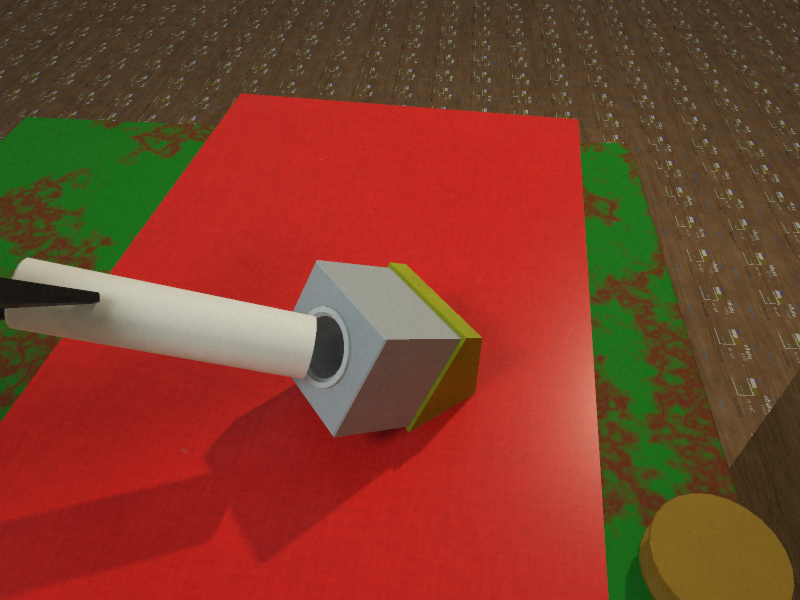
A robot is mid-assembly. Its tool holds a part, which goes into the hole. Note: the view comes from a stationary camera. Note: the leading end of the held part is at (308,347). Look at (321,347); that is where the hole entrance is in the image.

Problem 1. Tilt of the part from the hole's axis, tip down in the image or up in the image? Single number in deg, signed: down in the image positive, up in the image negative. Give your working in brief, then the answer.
Tip at (308,347)
50 mm back along its center line: (207,328)
If it were straight, that would be at (219,349)
The difference has a component of 21.6 px up in the image
At about 2.14 px/mm, that's 21.6 / 2.14 = 10.1 mm
Its back end leans asin(10.1 / 50) = 12° that way, so its tip points down in the image
So: 12
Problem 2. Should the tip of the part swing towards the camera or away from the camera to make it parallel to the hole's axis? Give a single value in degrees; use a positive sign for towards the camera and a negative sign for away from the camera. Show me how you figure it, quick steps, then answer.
If it were straight, the part would be seen about 53° from end-on
It's seen about 81° from end-on
Its back end leans 81 - 53 = 28° away from the camera, so its tip points towards the camera
So: -28
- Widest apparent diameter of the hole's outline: 63 px
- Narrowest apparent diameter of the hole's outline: 39 px
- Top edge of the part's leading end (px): (314,316)
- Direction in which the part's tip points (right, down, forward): [0.94, 0.21, 0.28]
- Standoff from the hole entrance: 8.2 mm
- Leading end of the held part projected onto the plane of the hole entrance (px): (321,347)
